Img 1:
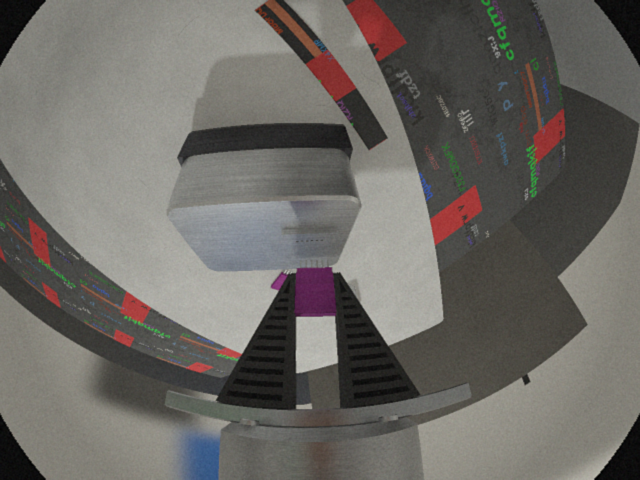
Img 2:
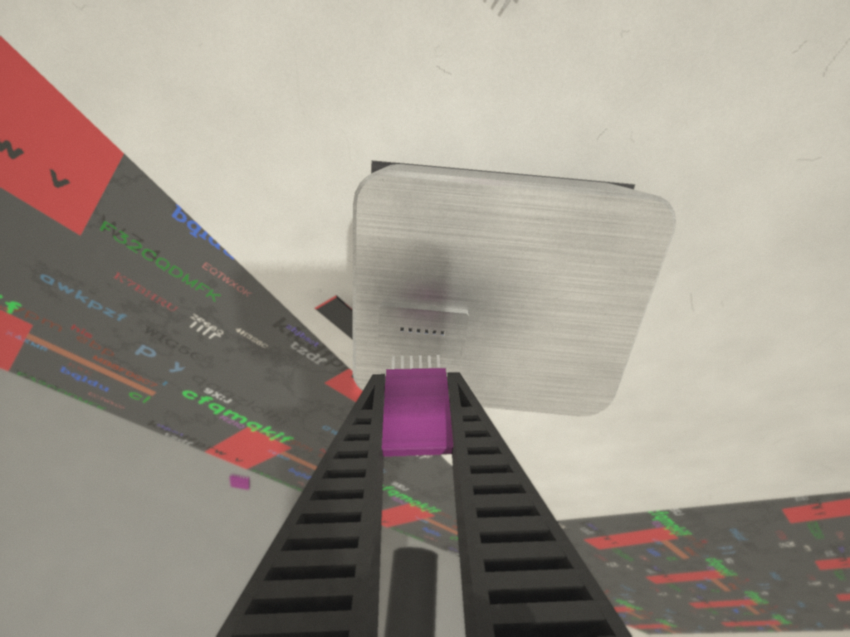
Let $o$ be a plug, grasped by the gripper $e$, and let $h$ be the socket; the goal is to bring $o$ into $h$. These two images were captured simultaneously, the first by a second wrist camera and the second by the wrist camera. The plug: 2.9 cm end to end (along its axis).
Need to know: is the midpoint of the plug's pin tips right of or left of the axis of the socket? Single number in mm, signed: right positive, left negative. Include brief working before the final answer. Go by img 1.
Tip at (314, 260), socket at (309, 241)
Gap along the axis ≈ 11.8 mm
Pushed straight in, it lands at (311, 238)
Its miss has a component of 2.7 px right
Scale that way ≈ 1.99 px/mm
Offset = 2.7 / 1.99 = 1.4 mm
Final answer: 1.4
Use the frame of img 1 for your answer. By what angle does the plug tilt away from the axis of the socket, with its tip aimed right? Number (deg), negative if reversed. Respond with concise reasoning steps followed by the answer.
Tip at (314, 260)
20 mm back along its center line: (315, 296)
If it were straight, that would be at (318, 301)
The difference has a component of 3.0 px left
At about 2.33 px/mm, that's 3.0 / 2.33 = 1.3 mm
Its tail end leans asin(1.3 / 20) = 4° that way, so its tip points right
Final answer: 4
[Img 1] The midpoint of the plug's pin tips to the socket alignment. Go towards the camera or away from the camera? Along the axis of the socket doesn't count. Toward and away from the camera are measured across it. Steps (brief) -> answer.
Img 1: tip at (314, 260), socket at (309, 241)
Img 2: tip at (415, 356), socket at (422, 331)
Let g be the gap along the axis, d the offset away from img 1's camera, and s the offset to the right in img 1
s ≈ 1.3 mm
In img 1 it looks 9.4 mm out along the axis: 0.88 g + 0.48 d = 9.4
In img 2 it looks 7.3 mm out along the axis: 0.46 g - 0.88 d + 0.12 s = 7.3
Solving: g = 11.8 mm, d = -2.0 mm
Final answer: away
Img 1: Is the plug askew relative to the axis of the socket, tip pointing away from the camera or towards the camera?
away
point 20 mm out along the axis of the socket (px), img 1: (313, 278)
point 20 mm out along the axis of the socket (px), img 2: (418, 365)
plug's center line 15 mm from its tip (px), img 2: (416, 400)
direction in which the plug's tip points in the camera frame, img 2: [-0.03, -0.68, 0.73]
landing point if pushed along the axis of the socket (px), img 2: (418, 337)
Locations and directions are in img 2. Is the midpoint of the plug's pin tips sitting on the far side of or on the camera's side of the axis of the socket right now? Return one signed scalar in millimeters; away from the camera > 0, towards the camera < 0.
2.2
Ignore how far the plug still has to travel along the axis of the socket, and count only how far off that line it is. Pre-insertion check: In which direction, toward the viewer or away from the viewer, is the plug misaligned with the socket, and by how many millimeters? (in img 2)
Away from the viewer, 2.2 mm
